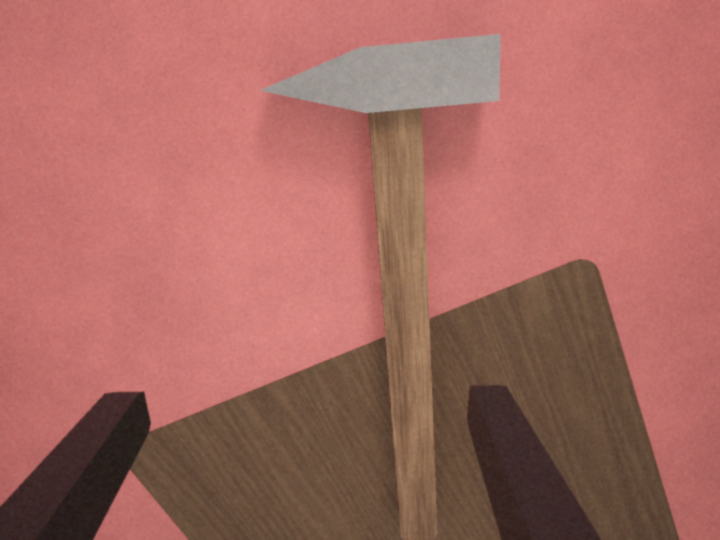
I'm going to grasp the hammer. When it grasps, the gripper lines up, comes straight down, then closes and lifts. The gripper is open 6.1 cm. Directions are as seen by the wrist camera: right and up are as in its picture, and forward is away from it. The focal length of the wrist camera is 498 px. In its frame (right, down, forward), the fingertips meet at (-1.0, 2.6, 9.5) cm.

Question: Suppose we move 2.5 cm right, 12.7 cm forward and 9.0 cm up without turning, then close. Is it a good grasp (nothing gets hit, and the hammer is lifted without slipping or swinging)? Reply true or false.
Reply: true

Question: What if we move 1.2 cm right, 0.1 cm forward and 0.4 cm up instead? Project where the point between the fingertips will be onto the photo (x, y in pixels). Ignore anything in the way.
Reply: (371, 383)

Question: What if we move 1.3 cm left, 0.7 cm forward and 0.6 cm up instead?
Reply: (249, 367)
